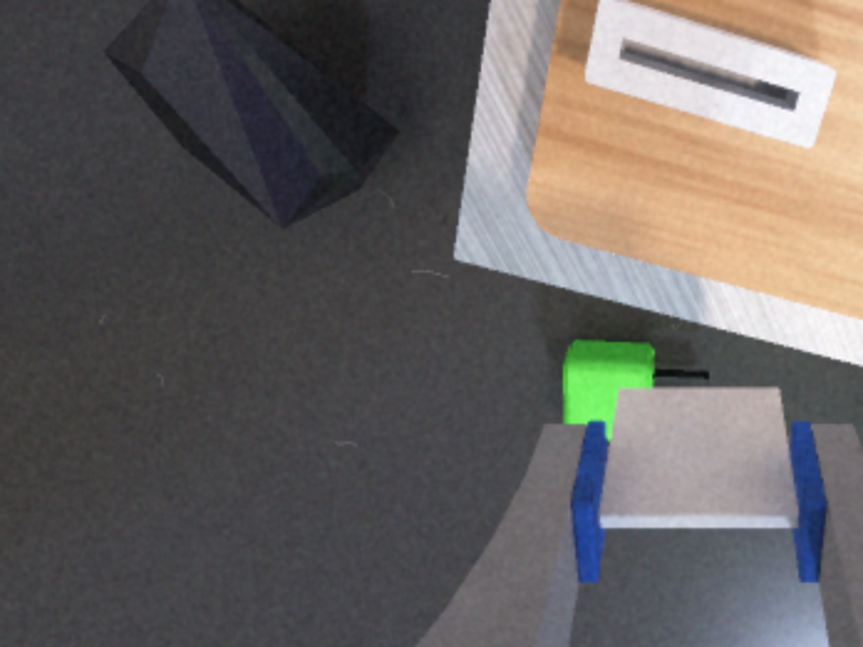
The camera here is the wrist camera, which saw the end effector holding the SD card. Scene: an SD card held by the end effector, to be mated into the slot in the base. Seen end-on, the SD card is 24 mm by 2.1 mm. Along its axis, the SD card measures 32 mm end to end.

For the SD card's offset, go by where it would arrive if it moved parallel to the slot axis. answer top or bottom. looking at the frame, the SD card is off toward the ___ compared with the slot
bottom
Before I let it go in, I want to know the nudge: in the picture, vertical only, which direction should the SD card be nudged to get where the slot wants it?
Up
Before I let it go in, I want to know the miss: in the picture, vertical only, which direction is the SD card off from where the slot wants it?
Down
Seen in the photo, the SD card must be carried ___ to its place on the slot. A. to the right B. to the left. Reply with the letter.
A
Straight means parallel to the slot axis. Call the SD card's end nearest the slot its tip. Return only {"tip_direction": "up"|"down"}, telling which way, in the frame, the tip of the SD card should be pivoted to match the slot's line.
{"tip_direction": "down"}
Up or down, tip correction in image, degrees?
Down 4.6°
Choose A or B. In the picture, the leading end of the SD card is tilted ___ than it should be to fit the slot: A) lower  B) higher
B
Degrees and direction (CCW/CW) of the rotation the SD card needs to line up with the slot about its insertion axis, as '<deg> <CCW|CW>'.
15.6 CW
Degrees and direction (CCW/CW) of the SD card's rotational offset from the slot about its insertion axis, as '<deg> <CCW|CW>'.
15.6 CCW
